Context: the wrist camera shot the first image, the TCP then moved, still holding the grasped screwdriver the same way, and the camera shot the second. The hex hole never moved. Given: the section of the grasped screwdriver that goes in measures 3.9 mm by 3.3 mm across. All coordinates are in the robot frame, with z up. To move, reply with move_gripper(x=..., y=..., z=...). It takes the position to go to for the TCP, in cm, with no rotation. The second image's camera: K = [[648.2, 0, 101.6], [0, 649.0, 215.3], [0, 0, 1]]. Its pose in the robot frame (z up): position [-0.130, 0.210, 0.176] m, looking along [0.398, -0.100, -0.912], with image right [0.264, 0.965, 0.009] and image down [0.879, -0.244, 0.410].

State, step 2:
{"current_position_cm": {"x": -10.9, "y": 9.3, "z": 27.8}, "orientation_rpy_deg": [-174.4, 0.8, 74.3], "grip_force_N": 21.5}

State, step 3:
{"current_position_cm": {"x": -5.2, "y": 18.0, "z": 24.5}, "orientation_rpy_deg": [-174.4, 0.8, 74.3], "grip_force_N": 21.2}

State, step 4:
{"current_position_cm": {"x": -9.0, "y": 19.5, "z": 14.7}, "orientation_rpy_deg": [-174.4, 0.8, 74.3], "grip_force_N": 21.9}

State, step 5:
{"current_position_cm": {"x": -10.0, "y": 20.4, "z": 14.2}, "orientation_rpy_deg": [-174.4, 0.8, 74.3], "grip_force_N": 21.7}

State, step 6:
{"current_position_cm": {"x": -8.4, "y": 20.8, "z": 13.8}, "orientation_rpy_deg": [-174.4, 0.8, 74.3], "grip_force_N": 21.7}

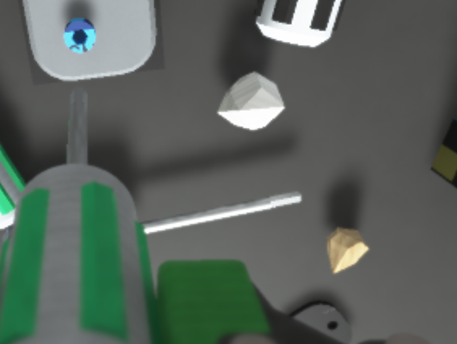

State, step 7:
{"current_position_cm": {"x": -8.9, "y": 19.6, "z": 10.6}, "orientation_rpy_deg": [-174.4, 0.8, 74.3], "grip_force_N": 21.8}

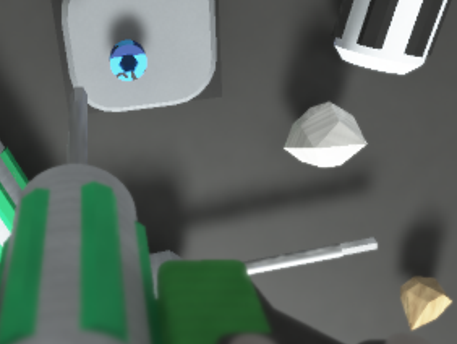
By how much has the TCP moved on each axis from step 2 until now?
{"x": 2.0, "y": 10.3, "z": -17.2}
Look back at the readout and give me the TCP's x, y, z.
{"x": -8.9, "y": 19.6, "z": 10.6}
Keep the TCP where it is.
move_gripper(x=-8.9, y=19.6, z=10.6)
